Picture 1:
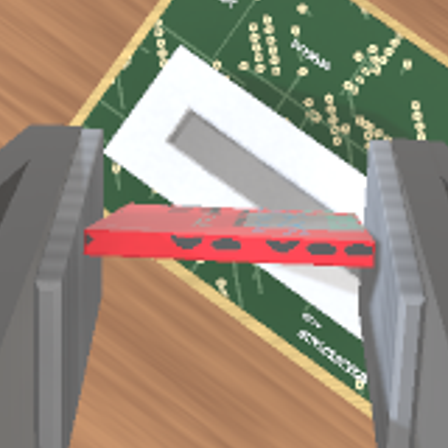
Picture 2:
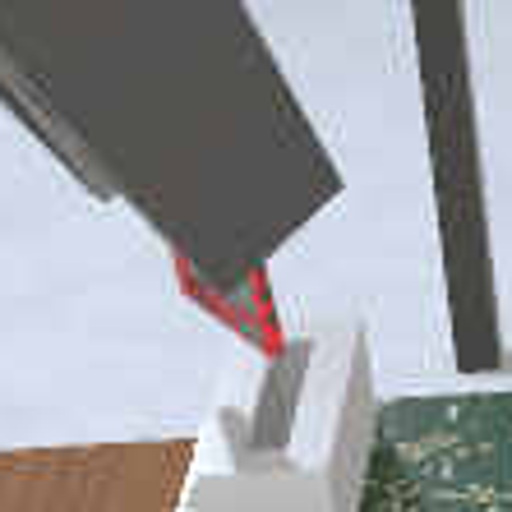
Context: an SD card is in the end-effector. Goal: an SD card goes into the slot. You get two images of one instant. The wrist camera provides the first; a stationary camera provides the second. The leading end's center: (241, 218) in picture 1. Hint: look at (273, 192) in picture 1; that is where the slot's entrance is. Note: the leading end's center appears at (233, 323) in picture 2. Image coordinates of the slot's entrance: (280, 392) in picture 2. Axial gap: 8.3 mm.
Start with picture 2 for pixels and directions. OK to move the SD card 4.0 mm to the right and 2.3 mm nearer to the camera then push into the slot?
Not yet. Swing the SD card's tail end 4° to the right, pivoting on its leading end. Twist it 33° clockwise, as seen from its tail end. Then make that move, and guide it straight in.
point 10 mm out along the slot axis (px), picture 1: (276, 192)
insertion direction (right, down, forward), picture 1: [-0.02, 0.20, 0.98]
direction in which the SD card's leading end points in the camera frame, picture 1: [0.03, 0.14, 0.99]
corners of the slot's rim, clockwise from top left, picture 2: (275, 341), (313, 338), (285, 447), (245, 450)
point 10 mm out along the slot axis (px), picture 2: (267, 313)
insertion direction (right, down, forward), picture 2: [0.11, 0.84, 0.54]
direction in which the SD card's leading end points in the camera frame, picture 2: [0.19, 0.83, 0.52]
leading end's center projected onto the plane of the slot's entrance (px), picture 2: (244, 389)
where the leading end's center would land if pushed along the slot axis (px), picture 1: (241, 217)
